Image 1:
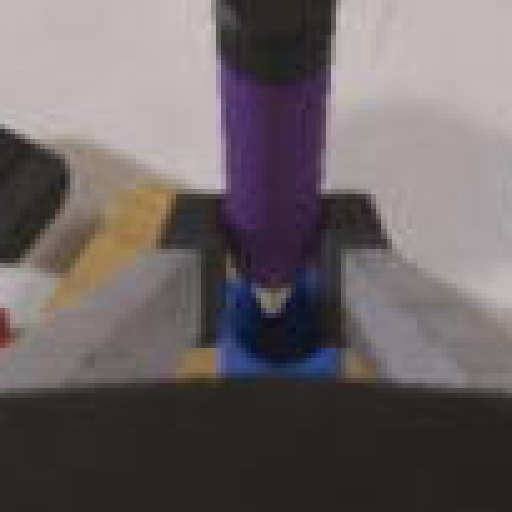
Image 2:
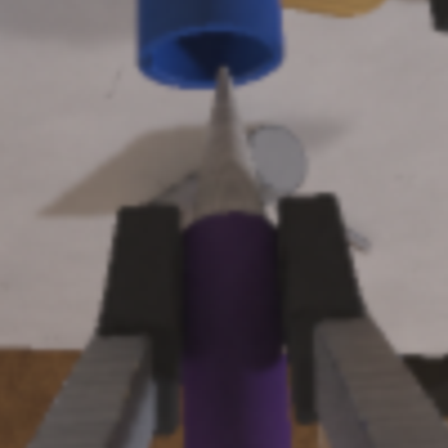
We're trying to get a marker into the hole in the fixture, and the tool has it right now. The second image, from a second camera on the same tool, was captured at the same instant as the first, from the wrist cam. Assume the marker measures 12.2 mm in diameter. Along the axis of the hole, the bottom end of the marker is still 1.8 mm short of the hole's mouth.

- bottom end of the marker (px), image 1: (272, 311)
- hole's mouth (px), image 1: (283, 315)
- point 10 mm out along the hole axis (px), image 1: (283, 284)
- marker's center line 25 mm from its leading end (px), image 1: (272, 248)
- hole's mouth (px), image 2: (211, 59)
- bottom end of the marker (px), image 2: (223, 69)
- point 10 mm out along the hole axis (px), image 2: (213, 125)
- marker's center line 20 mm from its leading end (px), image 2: (228, 200)
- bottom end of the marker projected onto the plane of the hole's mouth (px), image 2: (223, 58)
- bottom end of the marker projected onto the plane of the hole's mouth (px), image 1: (272, 316)
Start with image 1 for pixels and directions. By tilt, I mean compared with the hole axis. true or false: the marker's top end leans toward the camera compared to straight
true
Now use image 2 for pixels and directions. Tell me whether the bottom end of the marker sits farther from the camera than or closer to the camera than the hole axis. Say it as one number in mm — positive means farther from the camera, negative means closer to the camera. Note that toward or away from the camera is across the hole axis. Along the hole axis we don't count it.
-0.2
